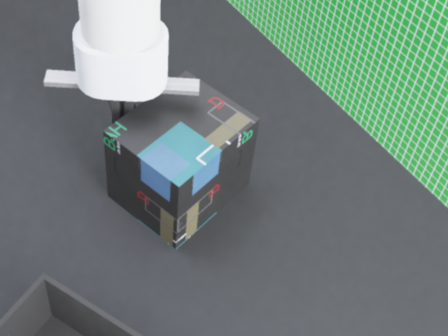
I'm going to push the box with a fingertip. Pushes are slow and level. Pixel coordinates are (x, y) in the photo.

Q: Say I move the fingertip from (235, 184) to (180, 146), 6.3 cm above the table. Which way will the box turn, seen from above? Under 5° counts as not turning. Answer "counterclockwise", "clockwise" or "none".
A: none
